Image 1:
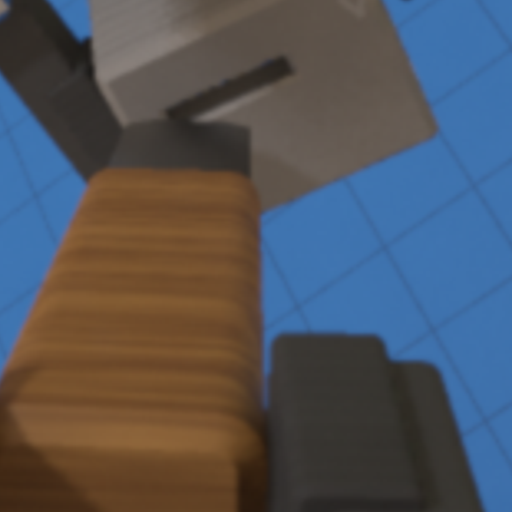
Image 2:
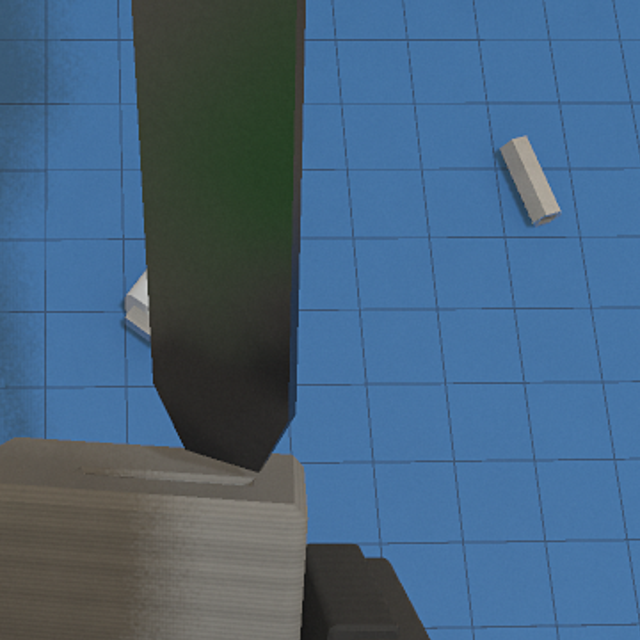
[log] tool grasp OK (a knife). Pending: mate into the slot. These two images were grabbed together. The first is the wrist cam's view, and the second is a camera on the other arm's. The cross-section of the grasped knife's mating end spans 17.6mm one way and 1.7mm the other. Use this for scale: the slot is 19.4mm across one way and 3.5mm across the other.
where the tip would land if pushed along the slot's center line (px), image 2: (221, 479)
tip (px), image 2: (222, 459)
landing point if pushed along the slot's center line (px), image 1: (188, 114)
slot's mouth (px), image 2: (163, 475)
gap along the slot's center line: 2.3 mm
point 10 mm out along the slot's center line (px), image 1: (237, 128)
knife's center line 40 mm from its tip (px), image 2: (216, 101)
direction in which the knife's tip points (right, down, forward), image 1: [0.10, -0.14, 0.99]
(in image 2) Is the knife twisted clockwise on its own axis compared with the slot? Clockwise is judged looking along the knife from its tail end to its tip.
yes
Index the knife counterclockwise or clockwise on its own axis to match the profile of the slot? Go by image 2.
counterclockwise
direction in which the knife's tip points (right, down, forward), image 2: [0.07, 0.87, 0.49]
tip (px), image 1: (190, 122)
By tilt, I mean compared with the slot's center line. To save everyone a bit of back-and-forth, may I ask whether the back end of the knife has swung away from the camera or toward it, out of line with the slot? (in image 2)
Toward
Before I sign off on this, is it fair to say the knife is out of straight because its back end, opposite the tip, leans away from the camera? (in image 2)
No
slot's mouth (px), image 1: (229, 94)
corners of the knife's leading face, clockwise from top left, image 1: (156, 118), (224, 120), (223, 126), (156, 124)
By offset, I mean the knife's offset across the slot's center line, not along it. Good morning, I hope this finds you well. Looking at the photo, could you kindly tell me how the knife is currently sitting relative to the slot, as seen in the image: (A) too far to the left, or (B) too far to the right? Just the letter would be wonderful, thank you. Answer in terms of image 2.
B
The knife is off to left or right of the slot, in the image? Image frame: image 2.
Right
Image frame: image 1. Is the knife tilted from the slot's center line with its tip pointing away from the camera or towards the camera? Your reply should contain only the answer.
away
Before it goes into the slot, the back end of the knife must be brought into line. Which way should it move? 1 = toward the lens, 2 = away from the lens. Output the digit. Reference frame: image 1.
2
